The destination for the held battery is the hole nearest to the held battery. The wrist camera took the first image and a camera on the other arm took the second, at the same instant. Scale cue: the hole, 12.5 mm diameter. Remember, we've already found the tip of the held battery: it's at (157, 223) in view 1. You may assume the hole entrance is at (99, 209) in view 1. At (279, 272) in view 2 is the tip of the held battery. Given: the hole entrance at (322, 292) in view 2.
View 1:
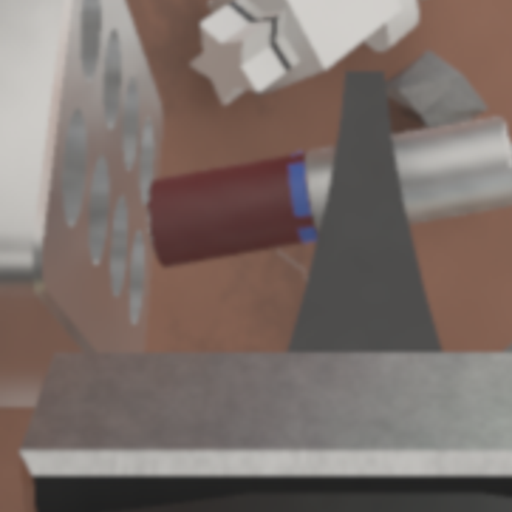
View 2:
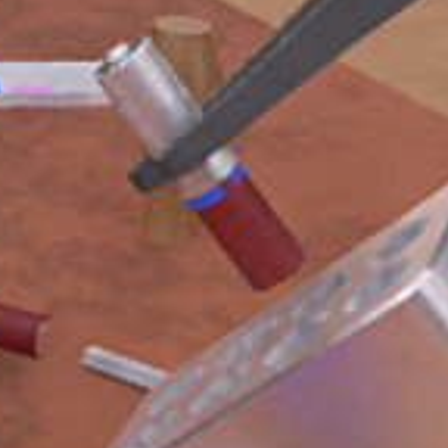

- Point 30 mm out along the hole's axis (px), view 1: (349, 209)
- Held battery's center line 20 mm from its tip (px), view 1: (317, 194)
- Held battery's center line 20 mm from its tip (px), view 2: (208, 176)
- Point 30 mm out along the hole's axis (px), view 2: (203, 147)
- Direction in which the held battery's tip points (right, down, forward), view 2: [0.58, 0.79, 0.21]
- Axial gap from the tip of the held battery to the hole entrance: 6.5 mm
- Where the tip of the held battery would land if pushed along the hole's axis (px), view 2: (305, 303)
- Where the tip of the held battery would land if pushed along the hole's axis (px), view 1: (103, 223)

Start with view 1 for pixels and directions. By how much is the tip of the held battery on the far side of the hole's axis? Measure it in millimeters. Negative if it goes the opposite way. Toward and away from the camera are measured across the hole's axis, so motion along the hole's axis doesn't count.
3.6

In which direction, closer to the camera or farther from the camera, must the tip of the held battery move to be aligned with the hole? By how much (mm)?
3.6 mm closer

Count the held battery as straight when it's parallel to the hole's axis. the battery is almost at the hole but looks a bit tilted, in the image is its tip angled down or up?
its tip is angled down.

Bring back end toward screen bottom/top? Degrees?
Toward screen bottom, 10°

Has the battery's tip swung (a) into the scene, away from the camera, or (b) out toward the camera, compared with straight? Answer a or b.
a

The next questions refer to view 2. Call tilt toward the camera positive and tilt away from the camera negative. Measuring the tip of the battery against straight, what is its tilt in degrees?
-11°

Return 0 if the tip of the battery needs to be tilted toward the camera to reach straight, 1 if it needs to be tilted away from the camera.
0
